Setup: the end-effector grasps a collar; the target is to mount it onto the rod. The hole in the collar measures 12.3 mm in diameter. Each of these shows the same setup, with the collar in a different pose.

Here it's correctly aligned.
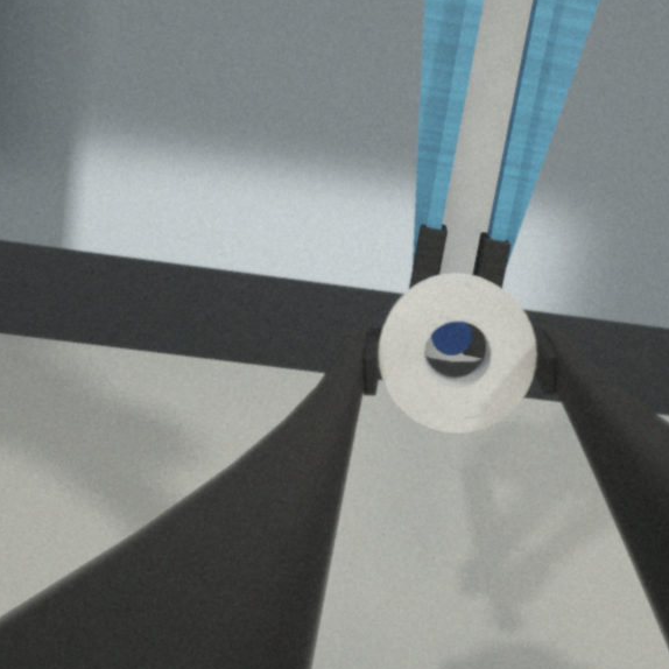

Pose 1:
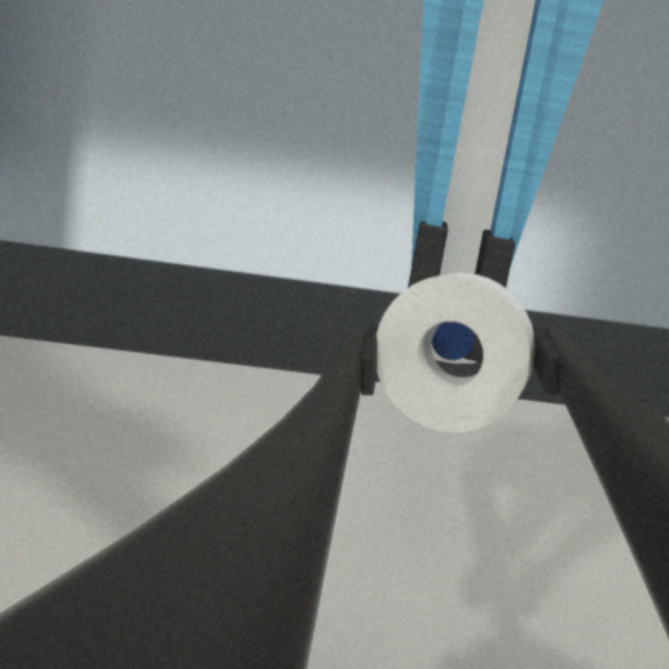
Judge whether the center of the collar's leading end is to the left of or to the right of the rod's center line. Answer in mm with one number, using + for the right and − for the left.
1.5
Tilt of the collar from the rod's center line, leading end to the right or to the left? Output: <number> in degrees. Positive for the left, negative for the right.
-13
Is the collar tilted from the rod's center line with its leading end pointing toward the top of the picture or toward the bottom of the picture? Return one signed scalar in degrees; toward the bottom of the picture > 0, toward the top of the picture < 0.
0
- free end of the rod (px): [452, 339]

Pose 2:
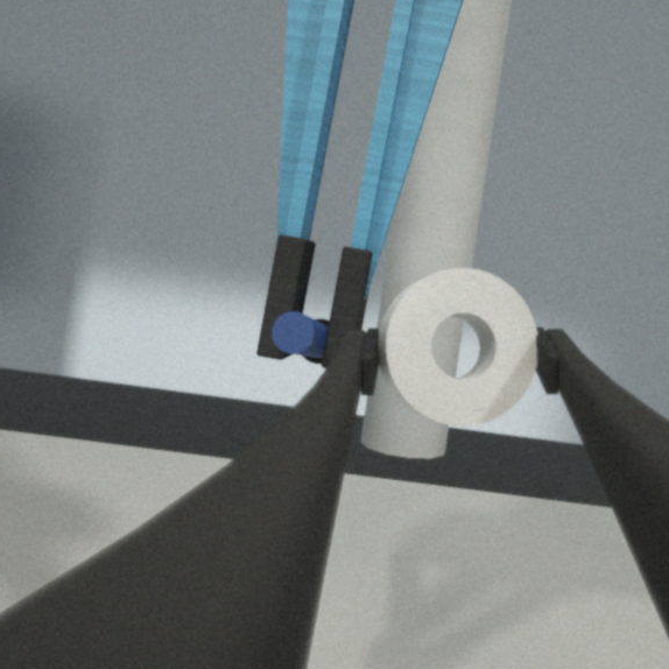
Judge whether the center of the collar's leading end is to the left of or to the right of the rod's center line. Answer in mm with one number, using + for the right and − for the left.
33.2
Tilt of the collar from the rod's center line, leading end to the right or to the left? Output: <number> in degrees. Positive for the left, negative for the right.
12
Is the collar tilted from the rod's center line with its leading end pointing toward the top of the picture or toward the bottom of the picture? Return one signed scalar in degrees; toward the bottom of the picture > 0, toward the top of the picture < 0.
0
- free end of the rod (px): [292, 332]

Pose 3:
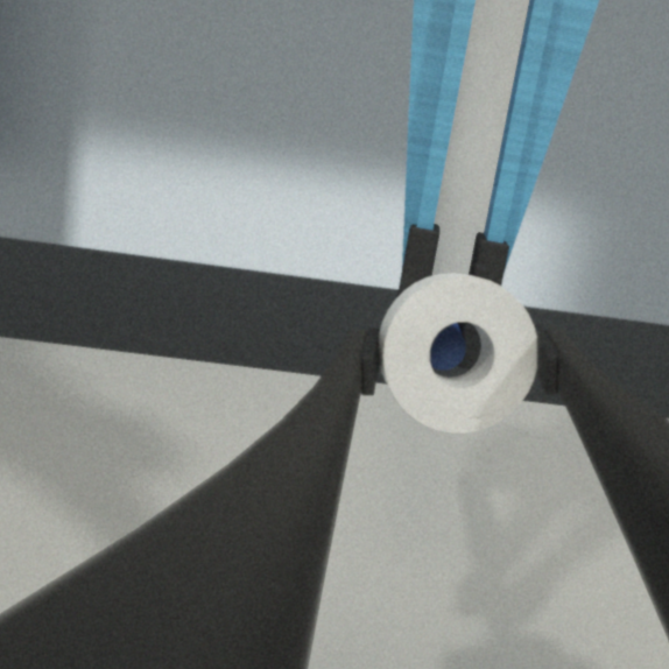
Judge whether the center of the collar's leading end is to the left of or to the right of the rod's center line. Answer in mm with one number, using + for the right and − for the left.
1.4
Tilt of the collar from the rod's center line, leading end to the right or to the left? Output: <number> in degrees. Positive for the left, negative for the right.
9
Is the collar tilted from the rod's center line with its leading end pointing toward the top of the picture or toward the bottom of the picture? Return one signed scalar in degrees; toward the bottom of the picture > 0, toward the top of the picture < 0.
0
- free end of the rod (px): [443, 347]

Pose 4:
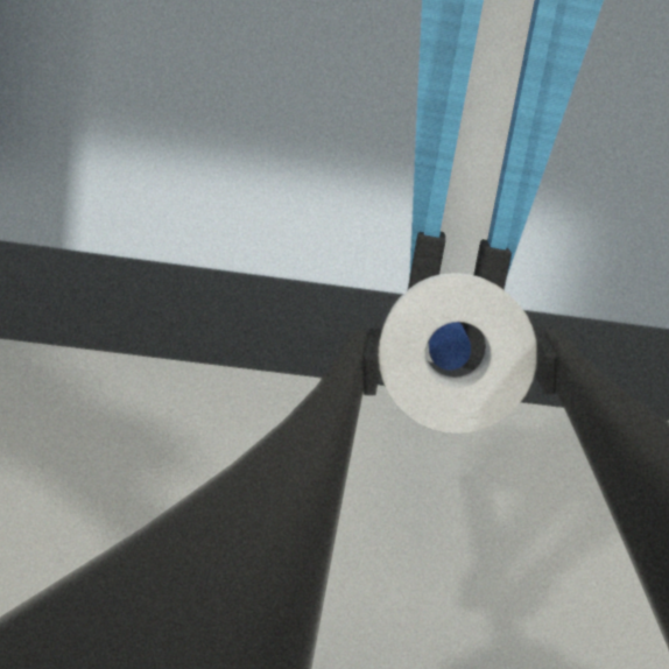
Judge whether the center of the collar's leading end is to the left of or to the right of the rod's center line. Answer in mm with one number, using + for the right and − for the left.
0.6
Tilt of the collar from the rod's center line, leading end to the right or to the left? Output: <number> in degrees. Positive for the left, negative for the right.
1
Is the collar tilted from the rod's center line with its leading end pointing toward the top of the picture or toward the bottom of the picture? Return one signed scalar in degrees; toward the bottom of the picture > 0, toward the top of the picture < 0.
0
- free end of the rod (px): [449, 348]

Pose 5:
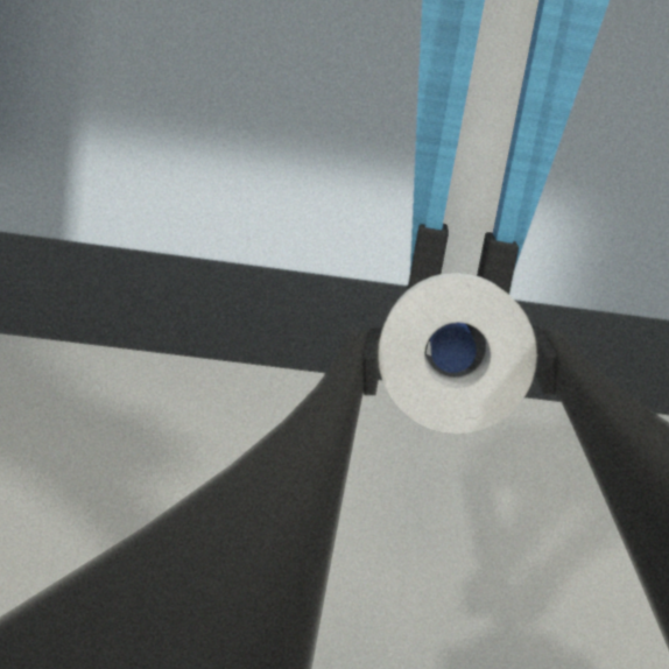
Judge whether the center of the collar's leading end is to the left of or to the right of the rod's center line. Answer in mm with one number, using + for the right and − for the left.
0.3
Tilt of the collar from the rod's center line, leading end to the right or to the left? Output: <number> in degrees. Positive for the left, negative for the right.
0
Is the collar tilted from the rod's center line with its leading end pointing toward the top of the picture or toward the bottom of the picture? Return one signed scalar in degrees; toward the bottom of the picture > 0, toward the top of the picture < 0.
0
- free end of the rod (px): [453, 349]
